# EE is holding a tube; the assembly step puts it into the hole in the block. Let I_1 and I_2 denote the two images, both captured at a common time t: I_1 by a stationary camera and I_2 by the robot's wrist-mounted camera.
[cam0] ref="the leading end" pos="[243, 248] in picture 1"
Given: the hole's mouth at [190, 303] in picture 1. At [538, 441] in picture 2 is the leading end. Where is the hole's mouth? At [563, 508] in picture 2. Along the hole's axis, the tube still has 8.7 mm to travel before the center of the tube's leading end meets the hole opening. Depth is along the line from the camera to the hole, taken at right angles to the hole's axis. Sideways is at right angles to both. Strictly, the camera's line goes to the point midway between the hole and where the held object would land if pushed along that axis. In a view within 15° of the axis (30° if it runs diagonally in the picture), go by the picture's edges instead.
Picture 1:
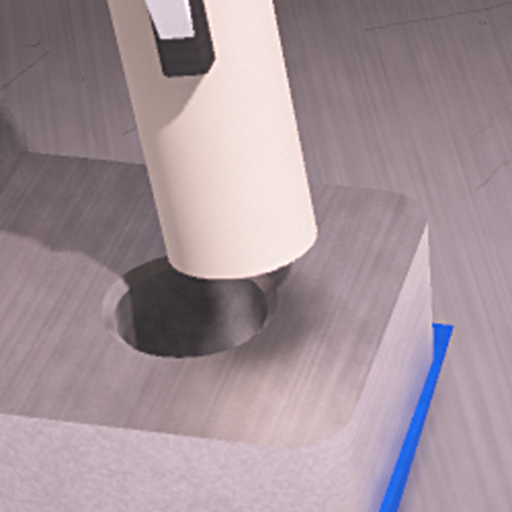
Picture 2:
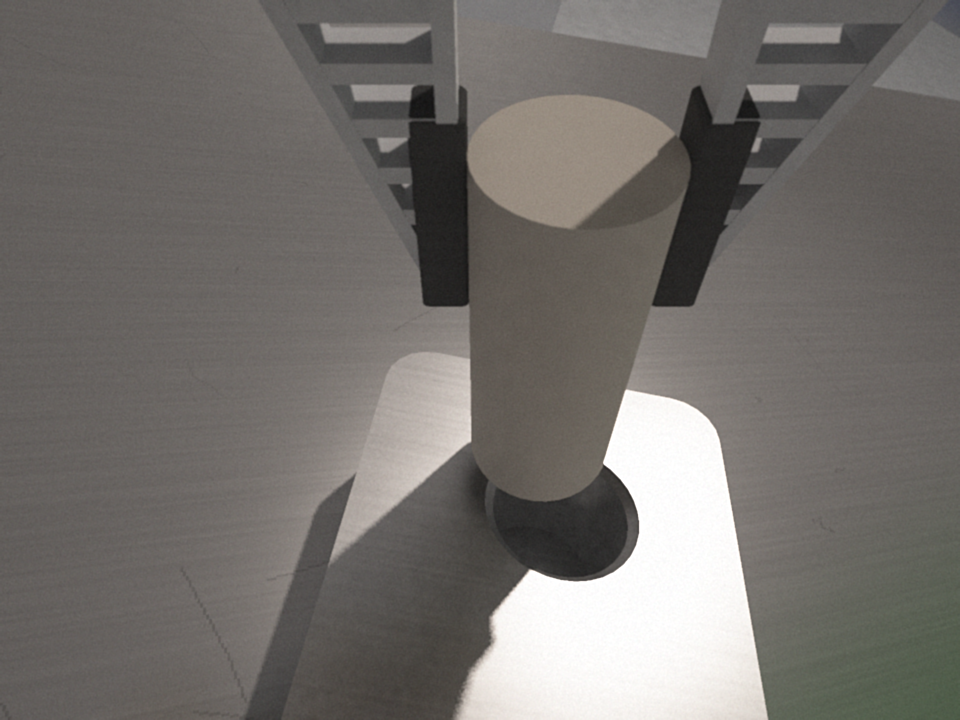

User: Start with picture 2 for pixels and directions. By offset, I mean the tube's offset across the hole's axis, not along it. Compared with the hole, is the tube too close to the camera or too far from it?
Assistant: Too far
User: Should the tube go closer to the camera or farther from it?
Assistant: Closer
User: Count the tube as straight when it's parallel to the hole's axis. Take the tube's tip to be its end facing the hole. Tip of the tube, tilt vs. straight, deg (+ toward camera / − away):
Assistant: -10°
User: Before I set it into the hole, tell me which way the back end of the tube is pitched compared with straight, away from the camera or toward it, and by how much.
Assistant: Toward the camera by 10°
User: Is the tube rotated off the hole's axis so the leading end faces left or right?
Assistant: right
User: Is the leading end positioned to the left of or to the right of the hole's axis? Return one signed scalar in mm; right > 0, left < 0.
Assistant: -10
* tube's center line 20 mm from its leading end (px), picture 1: [222, 151]
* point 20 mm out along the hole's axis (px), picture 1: [177, 216]
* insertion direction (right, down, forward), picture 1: [-0.02, 0.73, 0.68]
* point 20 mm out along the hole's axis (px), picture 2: [588, 450]
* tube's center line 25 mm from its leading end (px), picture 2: [548, 370]
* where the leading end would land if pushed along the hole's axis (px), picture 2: [529, 466]
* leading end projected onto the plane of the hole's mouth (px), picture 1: [248, 285]
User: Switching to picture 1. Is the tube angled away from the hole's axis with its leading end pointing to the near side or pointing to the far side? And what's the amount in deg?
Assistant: 10° to the near side
